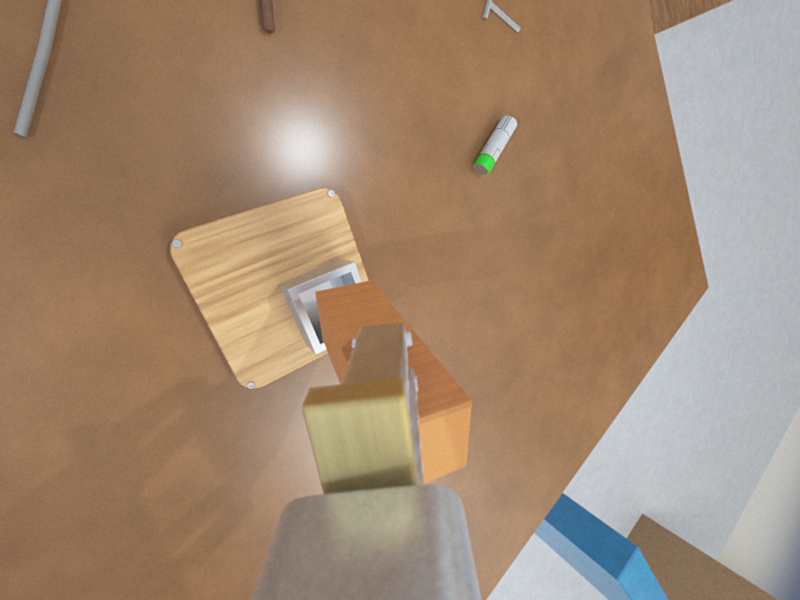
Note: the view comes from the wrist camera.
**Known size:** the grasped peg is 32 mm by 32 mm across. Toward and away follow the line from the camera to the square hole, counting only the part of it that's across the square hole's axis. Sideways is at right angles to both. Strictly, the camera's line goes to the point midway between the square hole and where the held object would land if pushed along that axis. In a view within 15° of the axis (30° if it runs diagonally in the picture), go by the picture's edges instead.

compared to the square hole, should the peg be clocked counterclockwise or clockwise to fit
counterclockwise
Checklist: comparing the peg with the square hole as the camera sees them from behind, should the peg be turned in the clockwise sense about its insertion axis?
No
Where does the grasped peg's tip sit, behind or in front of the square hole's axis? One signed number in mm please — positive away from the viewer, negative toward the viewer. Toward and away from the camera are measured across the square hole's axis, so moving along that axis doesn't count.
-1.8
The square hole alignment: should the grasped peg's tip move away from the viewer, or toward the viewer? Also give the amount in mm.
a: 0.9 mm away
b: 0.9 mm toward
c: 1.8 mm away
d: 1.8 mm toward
c
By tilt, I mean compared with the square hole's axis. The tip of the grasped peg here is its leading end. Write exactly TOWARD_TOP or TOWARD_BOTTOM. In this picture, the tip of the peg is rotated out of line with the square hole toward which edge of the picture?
TOWARD_TOP
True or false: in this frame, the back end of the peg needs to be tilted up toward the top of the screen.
True
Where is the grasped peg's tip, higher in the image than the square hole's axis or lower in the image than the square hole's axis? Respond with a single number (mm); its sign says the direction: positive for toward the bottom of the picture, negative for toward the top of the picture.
-2.2
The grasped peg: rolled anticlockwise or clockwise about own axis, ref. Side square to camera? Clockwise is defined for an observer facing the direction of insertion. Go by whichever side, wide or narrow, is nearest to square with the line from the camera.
clockwise
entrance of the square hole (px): (335, 308)
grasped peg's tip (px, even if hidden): (346, 309)
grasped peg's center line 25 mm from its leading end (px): (359, 331)
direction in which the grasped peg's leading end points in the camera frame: [-0.38, -0.43, 0.82]
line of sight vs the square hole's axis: 22°
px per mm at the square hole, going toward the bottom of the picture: 1.6
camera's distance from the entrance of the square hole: 22.7 cm
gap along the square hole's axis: 20.6 mm
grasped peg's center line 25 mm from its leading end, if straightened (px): (363, 318)
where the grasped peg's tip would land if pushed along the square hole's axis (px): (334, 303)
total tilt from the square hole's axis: 16°
